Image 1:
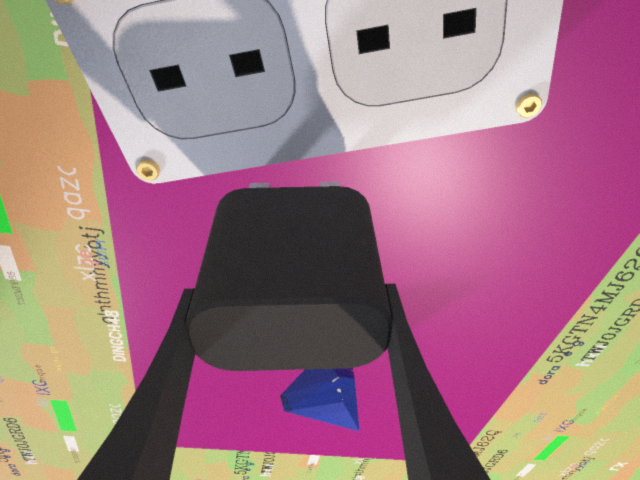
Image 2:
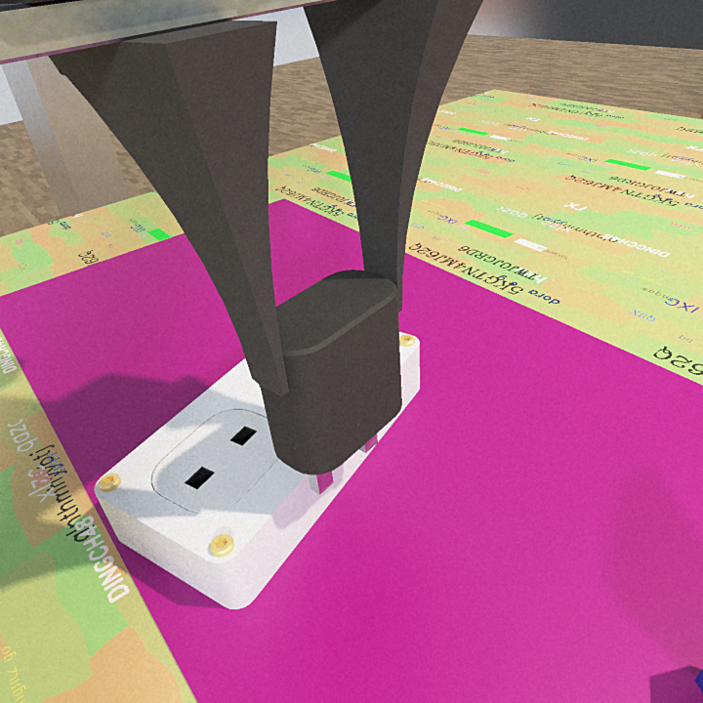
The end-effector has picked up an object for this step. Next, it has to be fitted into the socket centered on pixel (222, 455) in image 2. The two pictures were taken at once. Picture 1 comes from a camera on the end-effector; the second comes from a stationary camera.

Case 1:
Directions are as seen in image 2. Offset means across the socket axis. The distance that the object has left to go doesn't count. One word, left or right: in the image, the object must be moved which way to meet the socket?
left
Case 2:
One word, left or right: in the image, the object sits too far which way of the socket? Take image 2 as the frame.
right
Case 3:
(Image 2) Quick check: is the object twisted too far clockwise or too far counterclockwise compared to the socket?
clockwise
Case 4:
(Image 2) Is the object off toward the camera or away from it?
toward
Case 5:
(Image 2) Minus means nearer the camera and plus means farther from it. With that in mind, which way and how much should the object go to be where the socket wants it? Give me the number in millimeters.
+18 mm
